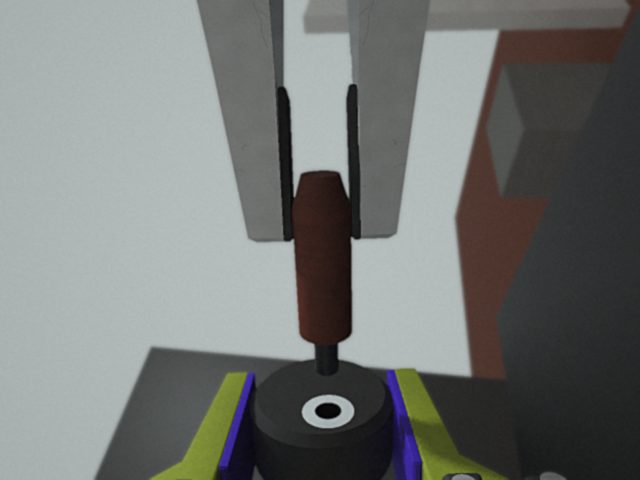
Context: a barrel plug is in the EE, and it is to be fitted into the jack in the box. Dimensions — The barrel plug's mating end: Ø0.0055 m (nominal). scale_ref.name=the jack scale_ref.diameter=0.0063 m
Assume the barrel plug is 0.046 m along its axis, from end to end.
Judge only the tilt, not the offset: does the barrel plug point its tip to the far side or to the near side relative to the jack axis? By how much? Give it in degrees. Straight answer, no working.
6° to the far side
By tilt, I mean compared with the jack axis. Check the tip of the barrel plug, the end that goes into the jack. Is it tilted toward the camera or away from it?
Away from it
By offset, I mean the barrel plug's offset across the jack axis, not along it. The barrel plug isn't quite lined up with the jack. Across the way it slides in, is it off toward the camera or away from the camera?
away
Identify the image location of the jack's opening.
(328, 410)
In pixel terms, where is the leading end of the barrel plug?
(327, 371)
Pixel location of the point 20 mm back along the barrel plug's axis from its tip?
(324, 293)
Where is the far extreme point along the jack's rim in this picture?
(327, 402)
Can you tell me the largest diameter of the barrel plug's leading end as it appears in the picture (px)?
16
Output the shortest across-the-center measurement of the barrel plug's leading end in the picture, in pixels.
10
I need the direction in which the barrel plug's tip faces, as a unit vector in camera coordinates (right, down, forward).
[0.04, 0.94, 0.33]
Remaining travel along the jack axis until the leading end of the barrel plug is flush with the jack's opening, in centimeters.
0.90 cm
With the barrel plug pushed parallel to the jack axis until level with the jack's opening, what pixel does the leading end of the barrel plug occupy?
(328, 405)
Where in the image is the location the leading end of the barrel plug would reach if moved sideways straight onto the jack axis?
(326, 376)
